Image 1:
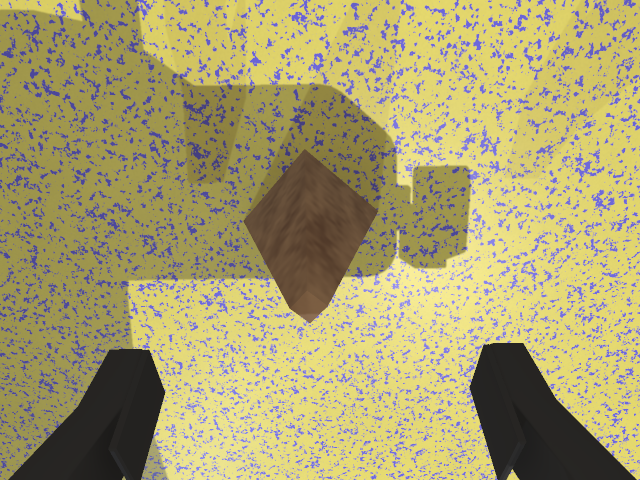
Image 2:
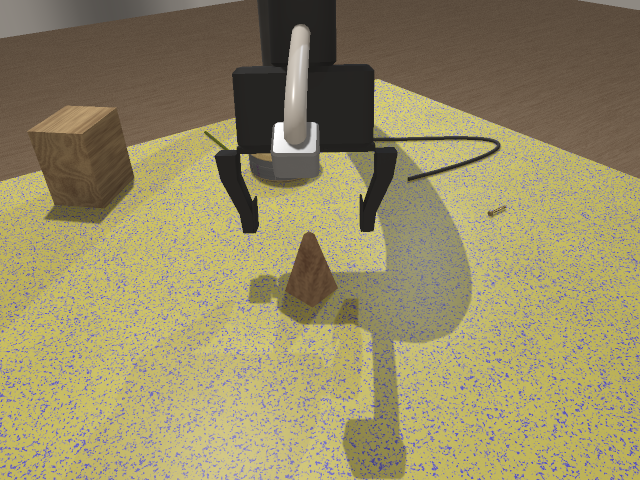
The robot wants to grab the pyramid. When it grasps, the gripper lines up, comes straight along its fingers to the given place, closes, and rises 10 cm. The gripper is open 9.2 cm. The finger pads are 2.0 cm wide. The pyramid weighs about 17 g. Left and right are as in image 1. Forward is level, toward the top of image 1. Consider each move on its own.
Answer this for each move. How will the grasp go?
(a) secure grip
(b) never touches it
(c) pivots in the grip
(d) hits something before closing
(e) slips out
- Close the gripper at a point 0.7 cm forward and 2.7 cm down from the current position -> e
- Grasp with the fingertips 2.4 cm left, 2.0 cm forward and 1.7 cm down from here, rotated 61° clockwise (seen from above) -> b
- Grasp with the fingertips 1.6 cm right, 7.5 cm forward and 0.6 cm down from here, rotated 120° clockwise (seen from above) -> d
